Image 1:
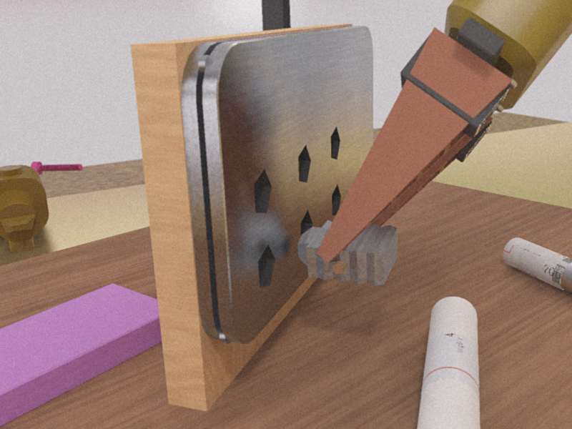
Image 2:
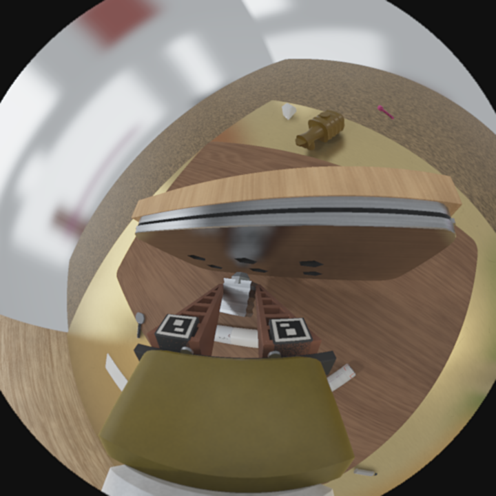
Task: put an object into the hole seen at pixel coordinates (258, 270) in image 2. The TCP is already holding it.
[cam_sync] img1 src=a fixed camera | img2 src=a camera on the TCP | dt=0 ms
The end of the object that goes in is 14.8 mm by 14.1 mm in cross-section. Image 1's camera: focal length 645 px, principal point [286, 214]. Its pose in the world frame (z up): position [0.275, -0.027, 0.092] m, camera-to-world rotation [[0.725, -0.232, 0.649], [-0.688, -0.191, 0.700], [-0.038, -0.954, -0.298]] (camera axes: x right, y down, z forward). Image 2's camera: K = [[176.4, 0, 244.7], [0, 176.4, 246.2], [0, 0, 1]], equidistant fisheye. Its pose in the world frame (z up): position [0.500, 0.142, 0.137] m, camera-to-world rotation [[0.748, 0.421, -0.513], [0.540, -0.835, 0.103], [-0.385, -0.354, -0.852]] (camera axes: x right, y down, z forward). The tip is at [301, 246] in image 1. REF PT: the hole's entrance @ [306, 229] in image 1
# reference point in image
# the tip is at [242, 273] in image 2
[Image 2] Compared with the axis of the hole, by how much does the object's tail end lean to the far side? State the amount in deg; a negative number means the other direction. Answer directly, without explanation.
0
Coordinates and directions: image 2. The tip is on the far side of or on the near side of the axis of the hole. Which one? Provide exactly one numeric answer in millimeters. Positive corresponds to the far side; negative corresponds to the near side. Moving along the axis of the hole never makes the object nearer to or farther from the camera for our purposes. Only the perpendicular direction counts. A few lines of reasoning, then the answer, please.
Image 2: tip at [242, 273], hole at [258, 270]
Image 1: tip at [301, 246], hole at [306, 229]
Let g be the gap along the axis, d the offset away from image 2's camera, and s the offset to the right in image 2
s ≈ -12.7 mm
In image 2 it looks 4.2 mm out along the axis: 0.98 g + 0.2 d + 0.01 s = 4.2
In image 1 it looks 6.5 mm across the axis (down is positive): 1.0 d + 0.06 s = 6.5
Solving: g = 2.9 mm, d = 7.3 mm
Final answer: +7.3
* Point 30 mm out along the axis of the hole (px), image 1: [380, 236]
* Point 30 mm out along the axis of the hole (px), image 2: [252, 308]
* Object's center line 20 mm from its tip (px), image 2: [238, 297]
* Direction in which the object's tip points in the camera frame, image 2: [0.16, -0.94, 0.31]
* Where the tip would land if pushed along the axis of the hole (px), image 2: [242, 269]
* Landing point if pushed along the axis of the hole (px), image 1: [293, 245]
